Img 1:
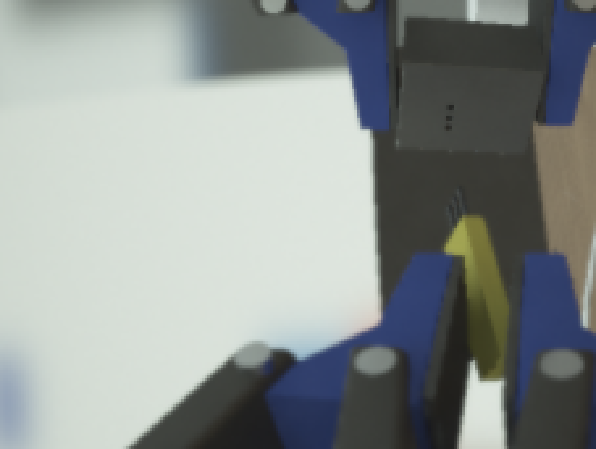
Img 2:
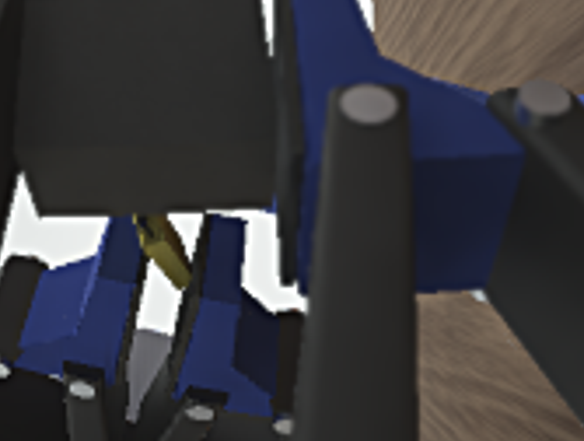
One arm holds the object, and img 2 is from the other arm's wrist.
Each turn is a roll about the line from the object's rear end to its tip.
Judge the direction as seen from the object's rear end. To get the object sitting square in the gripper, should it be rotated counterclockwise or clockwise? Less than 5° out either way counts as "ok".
Counterclockwise
